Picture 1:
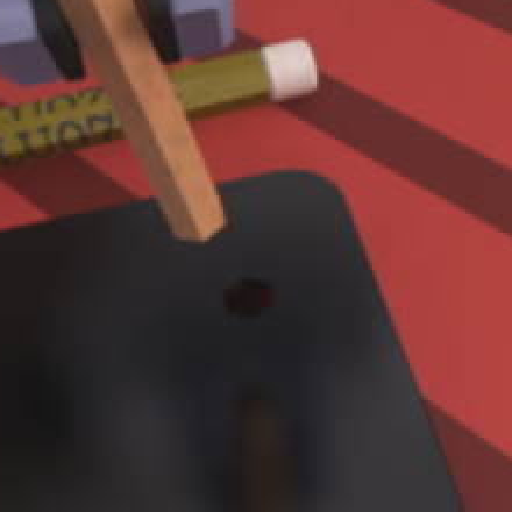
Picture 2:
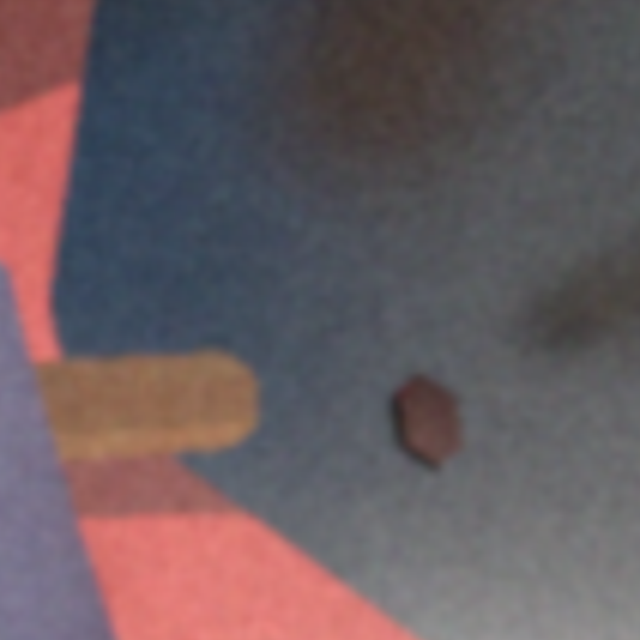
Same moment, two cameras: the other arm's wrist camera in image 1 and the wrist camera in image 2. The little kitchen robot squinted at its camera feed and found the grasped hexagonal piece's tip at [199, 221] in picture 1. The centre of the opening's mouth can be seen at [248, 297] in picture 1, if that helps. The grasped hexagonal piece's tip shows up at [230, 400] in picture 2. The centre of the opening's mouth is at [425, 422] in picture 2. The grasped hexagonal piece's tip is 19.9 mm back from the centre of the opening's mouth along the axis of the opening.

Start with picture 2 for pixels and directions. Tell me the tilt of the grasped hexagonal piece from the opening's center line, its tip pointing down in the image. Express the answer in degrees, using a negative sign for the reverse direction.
7
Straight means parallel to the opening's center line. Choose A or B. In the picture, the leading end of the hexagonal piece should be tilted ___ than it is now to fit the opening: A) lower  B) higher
B
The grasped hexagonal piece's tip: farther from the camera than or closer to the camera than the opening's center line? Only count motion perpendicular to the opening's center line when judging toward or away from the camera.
farther
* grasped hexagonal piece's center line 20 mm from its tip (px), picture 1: [142, 96]
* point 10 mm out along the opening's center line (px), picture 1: [236, 249]
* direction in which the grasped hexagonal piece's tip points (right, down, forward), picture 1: [0.13, 0.49, 0.86]
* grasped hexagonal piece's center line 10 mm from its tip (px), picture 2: [132, 406]
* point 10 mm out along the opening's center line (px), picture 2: [343, 442]
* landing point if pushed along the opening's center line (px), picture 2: [399, 362]
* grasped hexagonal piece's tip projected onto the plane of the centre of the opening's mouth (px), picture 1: [228, 322]
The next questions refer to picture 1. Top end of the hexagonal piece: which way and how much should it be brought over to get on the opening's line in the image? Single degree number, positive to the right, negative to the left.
6°
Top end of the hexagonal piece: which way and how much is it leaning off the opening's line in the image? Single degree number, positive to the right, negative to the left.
-6°
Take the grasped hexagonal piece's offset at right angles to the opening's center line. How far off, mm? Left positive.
3.9 mm
